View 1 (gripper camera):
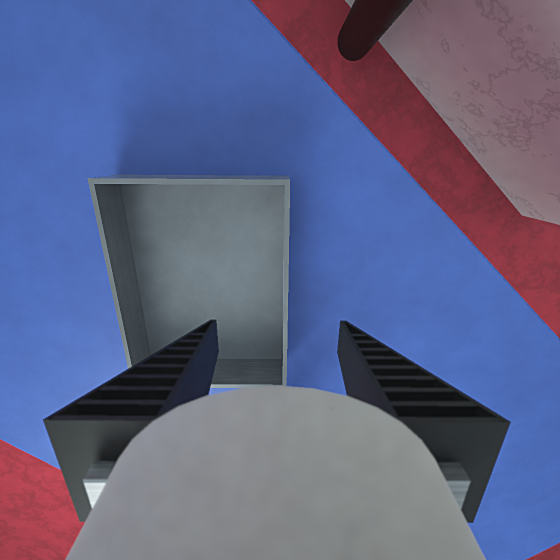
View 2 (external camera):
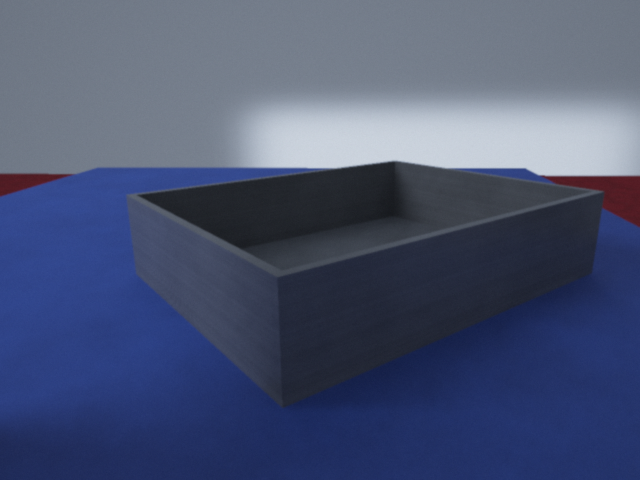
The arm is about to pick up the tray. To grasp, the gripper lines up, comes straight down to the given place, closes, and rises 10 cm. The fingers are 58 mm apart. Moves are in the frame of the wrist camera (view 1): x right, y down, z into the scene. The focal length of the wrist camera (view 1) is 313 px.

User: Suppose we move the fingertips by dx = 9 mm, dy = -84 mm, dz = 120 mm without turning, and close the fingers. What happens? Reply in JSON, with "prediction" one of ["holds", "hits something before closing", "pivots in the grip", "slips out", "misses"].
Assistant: {"prediction": "holds"}

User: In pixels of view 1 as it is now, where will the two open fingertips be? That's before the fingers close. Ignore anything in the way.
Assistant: [255, 213] and [322, 214]

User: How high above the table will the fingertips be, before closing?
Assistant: 19 mm
